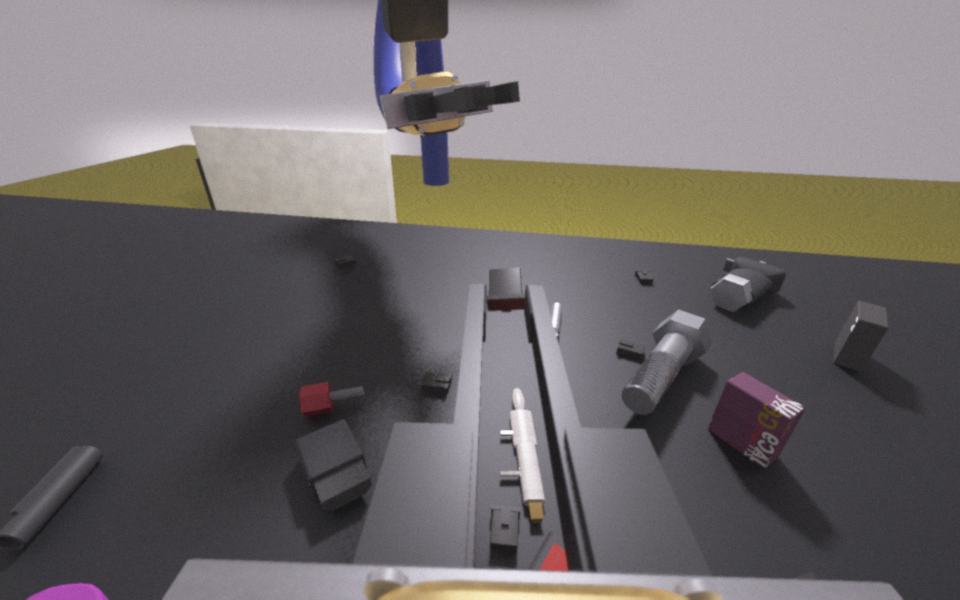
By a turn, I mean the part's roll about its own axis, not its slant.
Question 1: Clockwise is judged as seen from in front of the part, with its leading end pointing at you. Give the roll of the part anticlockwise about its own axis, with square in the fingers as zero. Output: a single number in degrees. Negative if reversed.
-6
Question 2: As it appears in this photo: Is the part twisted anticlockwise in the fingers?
Yes
